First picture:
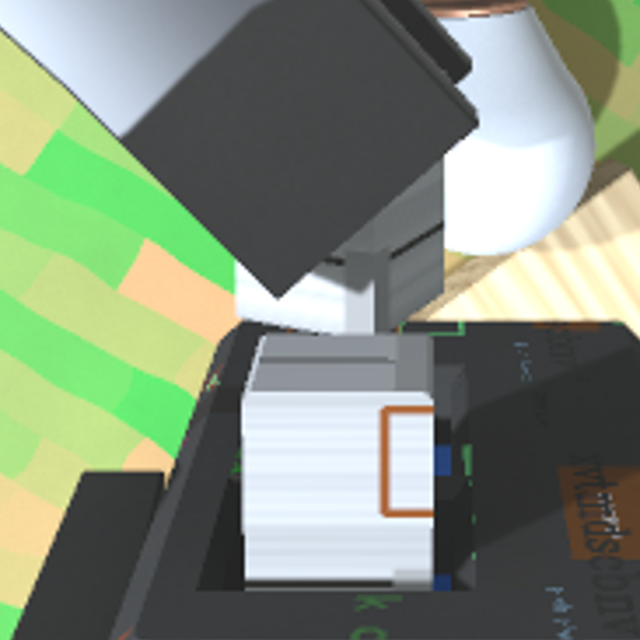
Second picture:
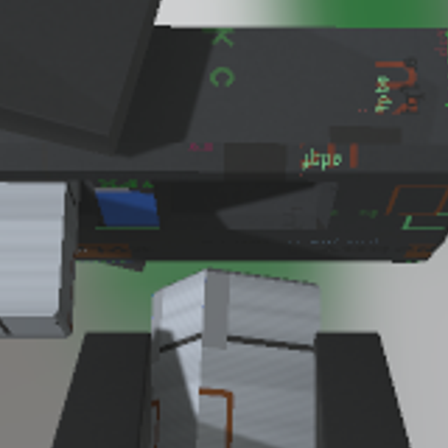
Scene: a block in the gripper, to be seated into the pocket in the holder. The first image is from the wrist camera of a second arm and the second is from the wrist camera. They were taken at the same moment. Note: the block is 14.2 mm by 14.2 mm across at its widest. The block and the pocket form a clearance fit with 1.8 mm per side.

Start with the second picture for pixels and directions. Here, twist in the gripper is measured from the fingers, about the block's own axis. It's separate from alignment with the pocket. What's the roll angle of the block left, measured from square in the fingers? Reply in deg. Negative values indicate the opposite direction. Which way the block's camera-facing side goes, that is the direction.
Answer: -26
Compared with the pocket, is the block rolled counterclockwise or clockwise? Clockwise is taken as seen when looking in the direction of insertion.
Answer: clockwise
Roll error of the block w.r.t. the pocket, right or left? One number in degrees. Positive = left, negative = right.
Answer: -26
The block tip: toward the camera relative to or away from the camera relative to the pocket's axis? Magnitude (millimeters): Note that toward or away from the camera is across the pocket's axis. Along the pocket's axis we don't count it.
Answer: toward, 1.4 mm
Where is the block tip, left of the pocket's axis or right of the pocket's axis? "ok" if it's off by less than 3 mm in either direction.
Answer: ok
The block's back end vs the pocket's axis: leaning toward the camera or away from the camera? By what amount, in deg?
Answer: 0 degrees
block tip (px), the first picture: x=342, y=309
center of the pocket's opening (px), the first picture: x=358, y=403
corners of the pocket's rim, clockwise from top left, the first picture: x=273, y=370, x=450, y=371, x=452, y=439, x=255, y=439
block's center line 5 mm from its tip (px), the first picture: x=342, y=258
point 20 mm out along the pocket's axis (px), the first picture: x=357, y=199
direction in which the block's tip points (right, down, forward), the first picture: [-0.01, 0.97, 0.24]
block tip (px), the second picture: x=236, y=286
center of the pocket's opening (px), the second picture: x=244, y=206
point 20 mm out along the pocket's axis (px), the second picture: x=243, y=380
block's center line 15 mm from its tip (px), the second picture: x=230, y=422
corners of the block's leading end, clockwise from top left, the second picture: x=159, y=289, x=208, y=267, x=314, y=283, x=261, y=303
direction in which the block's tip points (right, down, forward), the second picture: [0.03, -0.92, 0.39]
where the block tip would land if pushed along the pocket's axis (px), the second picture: x=236, y=203
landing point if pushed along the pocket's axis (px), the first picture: x=343, y=407
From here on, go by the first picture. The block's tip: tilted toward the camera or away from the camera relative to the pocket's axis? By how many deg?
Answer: away, 2 degrees
